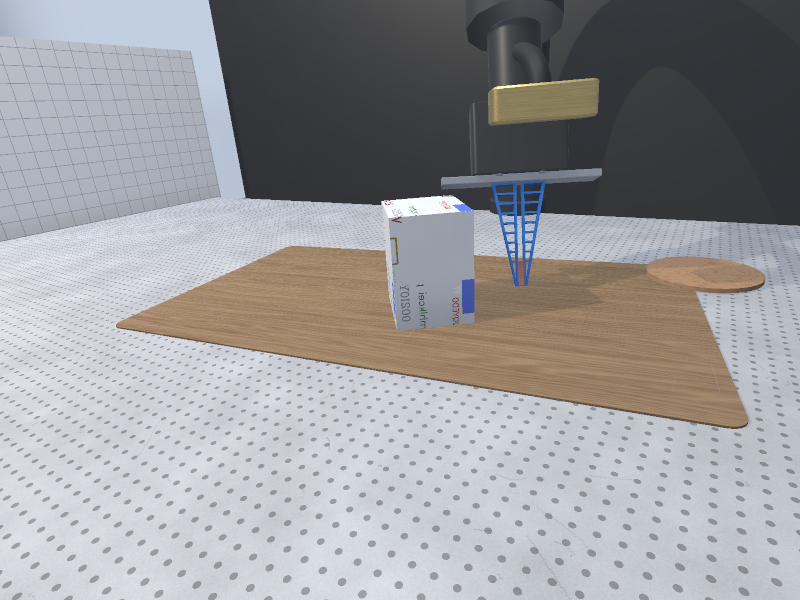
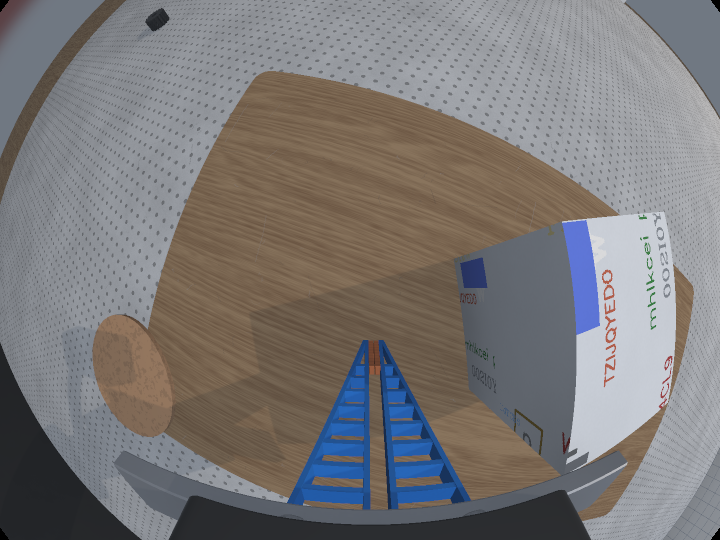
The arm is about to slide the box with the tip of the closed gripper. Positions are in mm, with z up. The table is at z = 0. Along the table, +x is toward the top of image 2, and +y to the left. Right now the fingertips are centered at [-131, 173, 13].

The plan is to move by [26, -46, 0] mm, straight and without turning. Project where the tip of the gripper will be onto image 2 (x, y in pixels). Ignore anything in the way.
[467, 287]

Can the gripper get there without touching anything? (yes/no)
no
